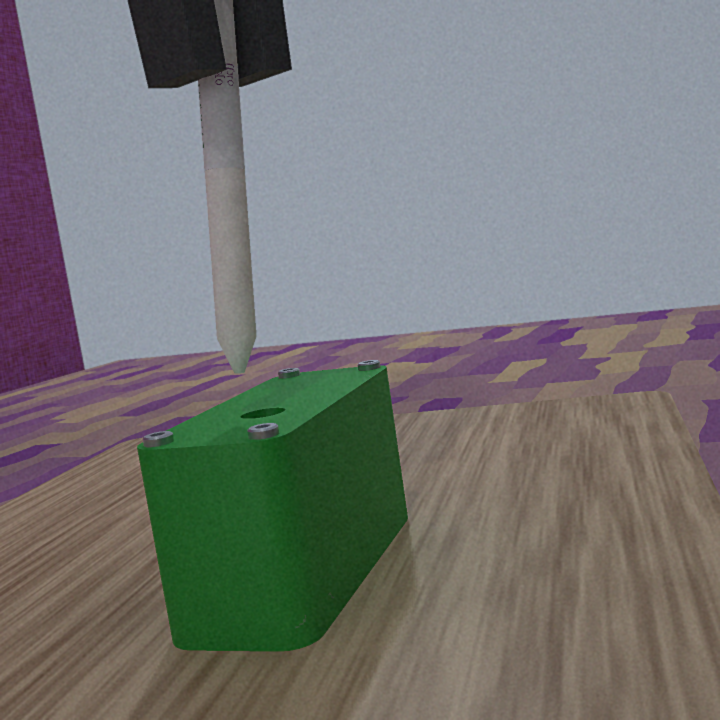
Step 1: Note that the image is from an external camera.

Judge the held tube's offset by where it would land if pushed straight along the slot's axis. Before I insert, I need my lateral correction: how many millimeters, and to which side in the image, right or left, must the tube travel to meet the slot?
3.9 mm, right
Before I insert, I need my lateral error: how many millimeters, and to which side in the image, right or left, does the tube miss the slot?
3.9 mm, left
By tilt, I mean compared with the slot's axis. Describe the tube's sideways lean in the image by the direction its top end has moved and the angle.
Right, 5.1°
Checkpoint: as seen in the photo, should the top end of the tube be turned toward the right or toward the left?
left
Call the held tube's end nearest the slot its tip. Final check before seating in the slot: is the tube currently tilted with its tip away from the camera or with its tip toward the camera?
It is tilted with its tip 4.8° toward the camera.
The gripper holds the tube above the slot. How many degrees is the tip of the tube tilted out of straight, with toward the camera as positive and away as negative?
+4.8°
